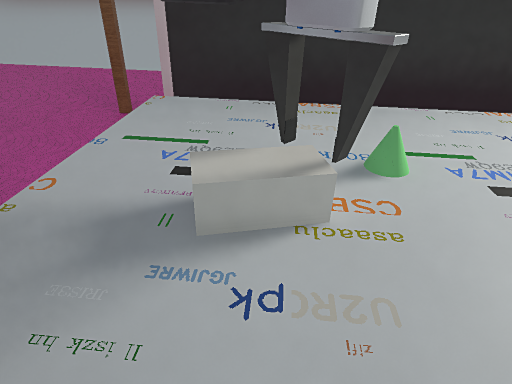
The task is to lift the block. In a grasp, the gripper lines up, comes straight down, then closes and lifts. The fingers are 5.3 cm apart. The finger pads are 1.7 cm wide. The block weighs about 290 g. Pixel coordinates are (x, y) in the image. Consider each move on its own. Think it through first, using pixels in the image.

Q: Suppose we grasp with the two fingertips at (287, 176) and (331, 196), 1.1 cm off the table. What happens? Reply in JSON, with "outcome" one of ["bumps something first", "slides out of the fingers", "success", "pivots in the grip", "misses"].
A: Way in: clear.
The fingers overlap it by 3.7 cm from their tips.
They meet a corner or a slope.
That's too steep for friction to hold.
Answer: {"outcome": "slides out of the fingers"}

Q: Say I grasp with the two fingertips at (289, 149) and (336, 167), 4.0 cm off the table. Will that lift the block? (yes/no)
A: Way in: clear.
The fingers overlap it by 0.8 cm from their tips.
They meet a corner or a slope.
That's too steep for friction to hold.
Answer: no
